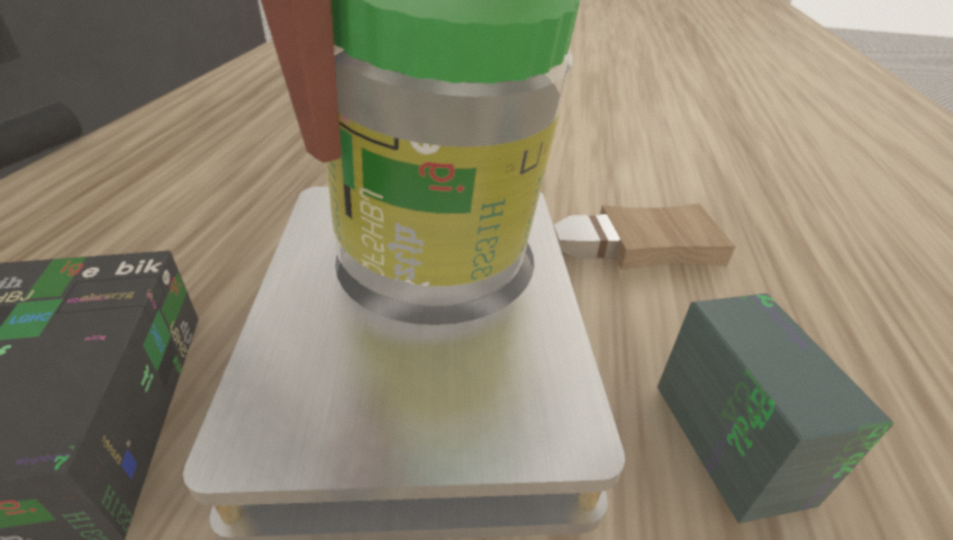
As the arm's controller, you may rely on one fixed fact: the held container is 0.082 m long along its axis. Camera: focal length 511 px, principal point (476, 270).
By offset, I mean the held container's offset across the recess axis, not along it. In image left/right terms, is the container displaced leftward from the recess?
Yes

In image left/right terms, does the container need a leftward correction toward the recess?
No

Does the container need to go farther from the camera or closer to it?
Closer to the camera, by 4.0 mm.

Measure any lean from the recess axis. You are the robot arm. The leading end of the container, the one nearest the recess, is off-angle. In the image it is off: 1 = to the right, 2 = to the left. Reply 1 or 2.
2

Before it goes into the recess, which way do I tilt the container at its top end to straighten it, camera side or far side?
Far side

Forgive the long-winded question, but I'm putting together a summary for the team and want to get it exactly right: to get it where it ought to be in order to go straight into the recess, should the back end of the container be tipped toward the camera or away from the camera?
Away
